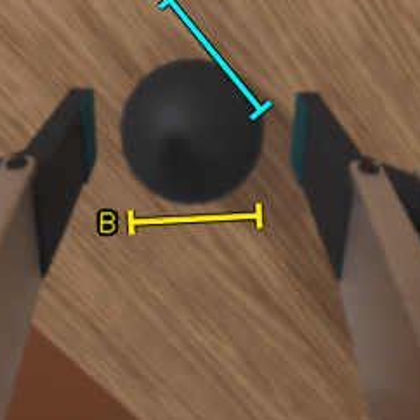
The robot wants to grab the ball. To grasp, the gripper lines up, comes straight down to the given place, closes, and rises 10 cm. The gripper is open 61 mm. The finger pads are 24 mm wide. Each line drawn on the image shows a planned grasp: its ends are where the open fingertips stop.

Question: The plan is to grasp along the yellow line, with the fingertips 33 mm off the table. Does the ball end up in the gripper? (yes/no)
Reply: no
